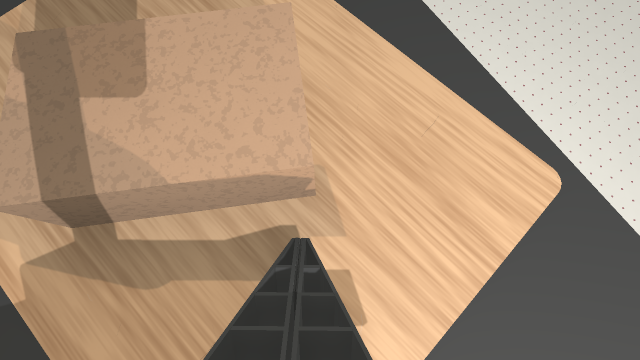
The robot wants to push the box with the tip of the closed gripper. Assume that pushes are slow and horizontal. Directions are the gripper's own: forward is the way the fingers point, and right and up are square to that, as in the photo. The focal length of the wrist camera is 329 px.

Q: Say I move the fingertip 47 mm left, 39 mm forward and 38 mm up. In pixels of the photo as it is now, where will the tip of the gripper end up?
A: (213, 143)

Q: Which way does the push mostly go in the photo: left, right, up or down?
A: up

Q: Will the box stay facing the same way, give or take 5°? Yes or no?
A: No

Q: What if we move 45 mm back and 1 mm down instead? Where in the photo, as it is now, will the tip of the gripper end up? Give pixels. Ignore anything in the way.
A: (293, 338)

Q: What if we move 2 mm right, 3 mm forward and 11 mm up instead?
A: (305, 229)

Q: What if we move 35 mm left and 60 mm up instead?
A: (207, 131)

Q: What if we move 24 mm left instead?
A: (250, 251)

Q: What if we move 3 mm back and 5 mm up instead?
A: (300, 246)

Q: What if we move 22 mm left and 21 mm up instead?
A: (251, 213)
